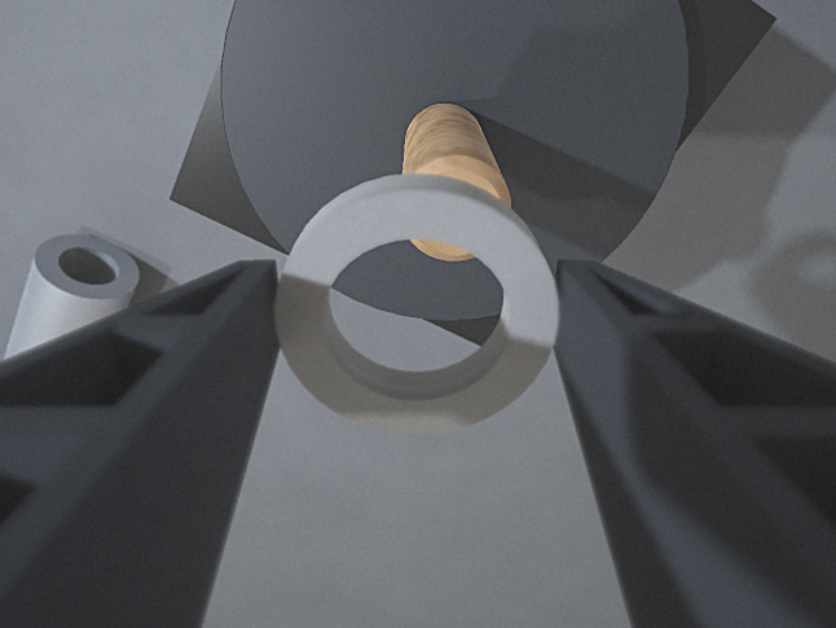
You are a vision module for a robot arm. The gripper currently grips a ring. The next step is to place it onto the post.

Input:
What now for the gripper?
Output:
Shift the ring 6.4 mm to the right. Then guide it straight on.
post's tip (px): [456, 214]
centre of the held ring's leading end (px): [416, 300]
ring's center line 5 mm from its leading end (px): [416, 321]
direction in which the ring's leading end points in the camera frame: [0.00, -0.46, 0.89]
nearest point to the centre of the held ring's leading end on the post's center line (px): [470, 295]
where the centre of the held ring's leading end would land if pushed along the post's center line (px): [416, 218]
